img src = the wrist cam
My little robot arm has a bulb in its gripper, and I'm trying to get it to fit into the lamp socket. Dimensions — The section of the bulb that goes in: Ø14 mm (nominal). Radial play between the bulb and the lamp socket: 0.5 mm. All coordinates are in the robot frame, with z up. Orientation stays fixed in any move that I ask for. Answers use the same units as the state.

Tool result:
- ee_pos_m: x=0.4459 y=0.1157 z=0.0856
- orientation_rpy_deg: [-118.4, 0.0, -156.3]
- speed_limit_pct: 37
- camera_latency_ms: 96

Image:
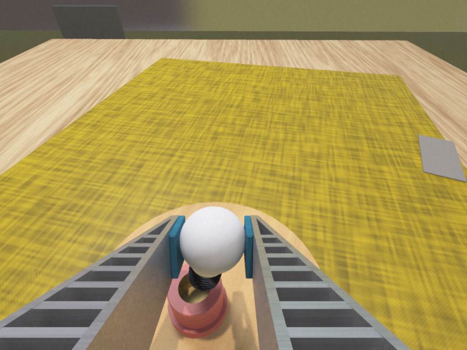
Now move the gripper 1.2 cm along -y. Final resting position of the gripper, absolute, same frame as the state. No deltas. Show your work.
Now at x=0.4459 y=0.1157 z=0.0856
Move by x=0.0000 y=-0.0120 z=0.0000
x: 0.4459 + 0.0000 = 0.4459
y: 0.1157 - 0.0120 = 0.1037
z: 0.0856 + 0.0000 = 0.0856
So: x=0.4459 y=0.1037 z=0.0856
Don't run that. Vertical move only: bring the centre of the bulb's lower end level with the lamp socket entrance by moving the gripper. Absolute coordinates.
x=0.4459 y=0.1157 z=0.0755
